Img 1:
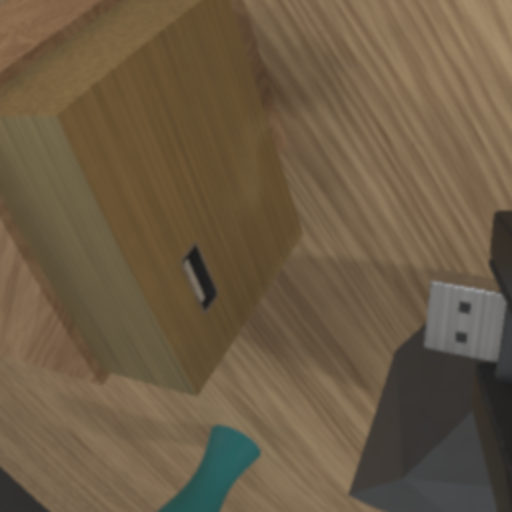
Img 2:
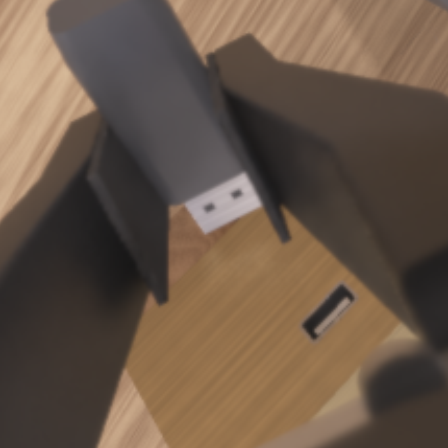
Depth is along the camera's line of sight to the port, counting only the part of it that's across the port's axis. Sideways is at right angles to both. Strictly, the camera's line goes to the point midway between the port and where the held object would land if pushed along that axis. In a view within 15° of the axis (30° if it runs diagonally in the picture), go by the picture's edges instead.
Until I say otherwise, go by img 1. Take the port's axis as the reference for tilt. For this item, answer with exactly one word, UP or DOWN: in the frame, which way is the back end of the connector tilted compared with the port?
DOWN

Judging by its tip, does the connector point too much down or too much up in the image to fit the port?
up

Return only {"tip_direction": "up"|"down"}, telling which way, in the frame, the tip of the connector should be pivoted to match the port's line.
{"tip_direction": "down"}

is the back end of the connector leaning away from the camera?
yes

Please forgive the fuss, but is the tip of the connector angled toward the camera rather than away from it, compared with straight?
Yes

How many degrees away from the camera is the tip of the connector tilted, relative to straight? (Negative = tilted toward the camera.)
-6°
